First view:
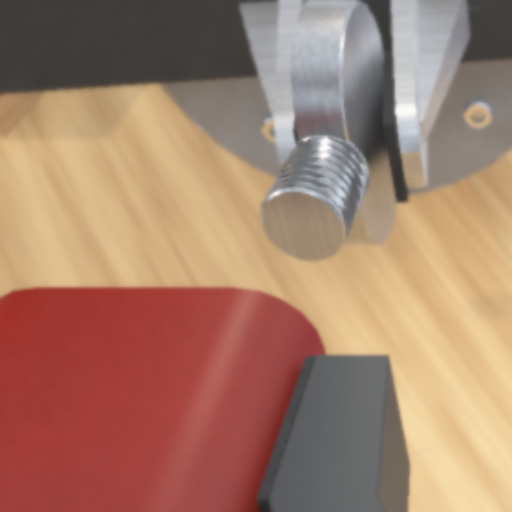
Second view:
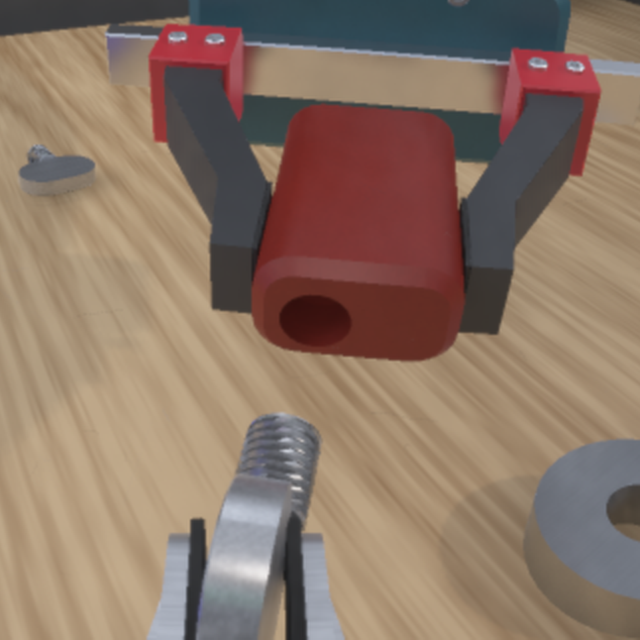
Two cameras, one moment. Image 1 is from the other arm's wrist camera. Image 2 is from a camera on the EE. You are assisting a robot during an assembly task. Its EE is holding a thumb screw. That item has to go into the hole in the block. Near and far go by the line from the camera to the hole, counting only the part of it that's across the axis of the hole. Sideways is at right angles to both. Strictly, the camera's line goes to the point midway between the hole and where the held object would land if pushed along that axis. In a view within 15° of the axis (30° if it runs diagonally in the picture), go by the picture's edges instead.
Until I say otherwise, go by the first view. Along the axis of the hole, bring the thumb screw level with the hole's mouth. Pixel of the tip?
[250, 354]
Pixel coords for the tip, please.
[302, 227]
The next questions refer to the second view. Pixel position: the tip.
[284, 435]
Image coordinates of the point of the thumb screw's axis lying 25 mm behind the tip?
[245, 602]
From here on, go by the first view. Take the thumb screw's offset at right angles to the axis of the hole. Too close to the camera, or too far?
Too close.
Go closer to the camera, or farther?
Farther.
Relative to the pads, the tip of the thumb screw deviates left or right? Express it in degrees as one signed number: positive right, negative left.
-12
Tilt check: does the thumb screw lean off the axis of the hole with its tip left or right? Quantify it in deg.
left, 2°
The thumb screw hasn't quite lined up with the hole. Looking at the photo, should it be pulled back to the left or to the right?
It should be pulled back to the left.
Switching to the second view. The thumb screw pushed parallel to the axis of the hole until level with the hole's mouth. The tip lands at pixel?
[304, 313]
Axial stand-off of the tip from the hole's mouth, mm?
23.3 mm
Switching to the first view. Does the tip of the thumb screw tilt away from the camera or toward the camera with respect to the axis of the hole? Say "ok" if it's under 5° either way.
ok
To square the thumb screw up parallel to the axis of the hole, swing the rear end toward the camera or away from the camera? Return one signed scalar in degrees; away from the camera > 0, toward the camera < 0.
1
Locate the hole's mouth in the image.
[237, 365]
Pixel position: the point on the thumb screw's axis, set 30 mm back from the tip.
[361, 107]
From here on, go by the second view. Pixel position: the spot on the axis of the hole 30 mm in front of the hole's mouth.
[290, 484]
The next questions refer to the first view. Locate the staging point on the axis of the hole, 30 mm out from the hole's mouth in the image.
[303, 207]
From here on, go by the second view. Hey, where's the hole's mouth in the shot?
[315, 321]
